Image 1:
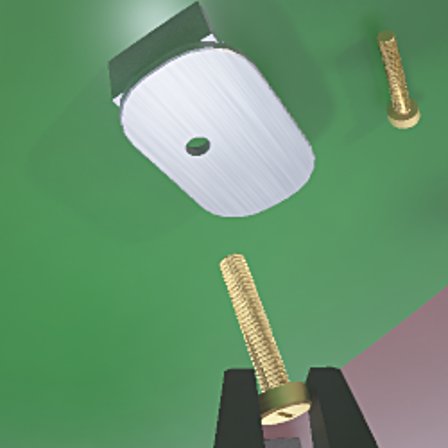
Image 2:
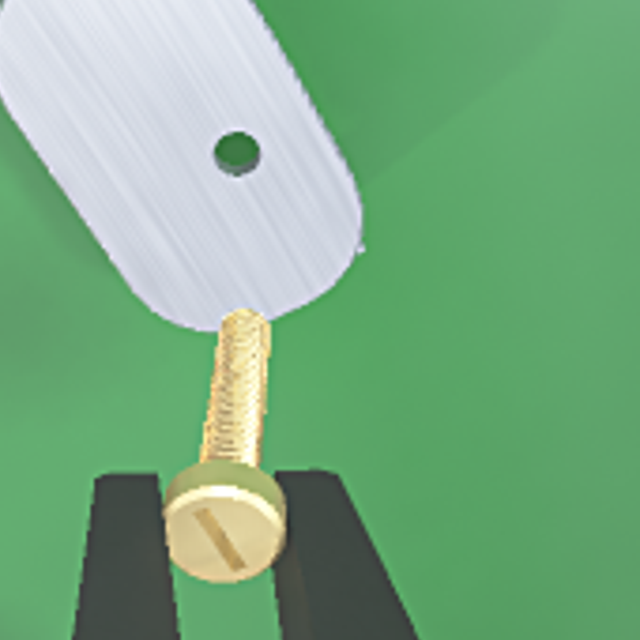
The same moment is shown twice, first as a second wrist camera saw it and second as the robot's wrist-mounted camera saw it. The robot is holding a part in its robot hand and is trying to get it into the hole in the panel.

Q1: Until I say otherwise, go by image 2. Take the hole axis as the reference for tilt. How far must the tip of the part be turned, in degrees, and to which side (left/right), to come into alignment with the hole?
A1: 5 degrees, left

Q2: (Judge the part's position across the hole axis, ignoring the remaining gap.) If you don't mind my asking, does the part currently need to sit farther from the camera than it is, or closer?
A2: closer

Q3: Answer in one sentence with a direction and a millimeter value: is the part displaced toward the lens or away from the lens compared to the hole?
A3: It is displaced 2.7 mm away from the lens.

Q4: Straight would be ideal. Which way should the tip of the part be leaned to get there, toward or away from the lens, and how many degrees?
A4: Toward the lens, 3°

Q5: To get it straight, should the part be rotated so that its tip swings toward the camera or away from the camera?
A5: Toward the camera

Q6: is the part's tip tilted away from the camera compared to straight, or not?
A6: yes
